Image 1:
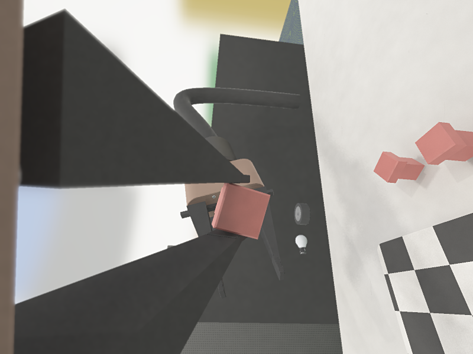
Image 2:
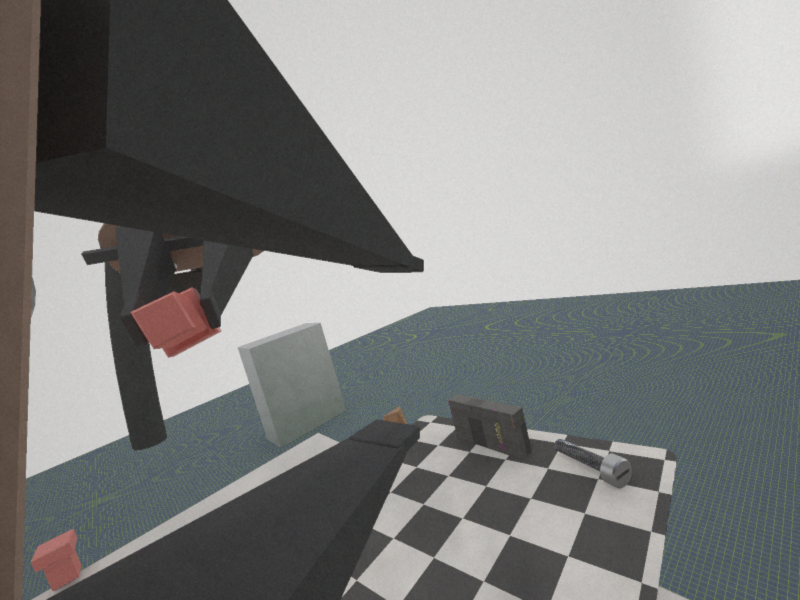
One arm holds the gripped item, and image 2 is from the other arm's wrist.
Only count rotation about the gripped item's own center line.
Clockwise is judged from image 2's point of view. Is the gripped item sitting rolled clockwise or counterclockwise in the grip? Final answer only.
counterclockwise

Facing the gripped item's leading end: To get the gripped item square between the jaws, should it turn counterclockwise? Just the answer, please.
no

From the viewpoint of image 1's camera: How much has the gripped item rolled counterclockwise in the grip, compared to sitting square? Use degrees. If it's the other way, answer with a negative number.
-16

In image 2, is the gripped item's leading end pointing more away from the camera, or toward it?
toward
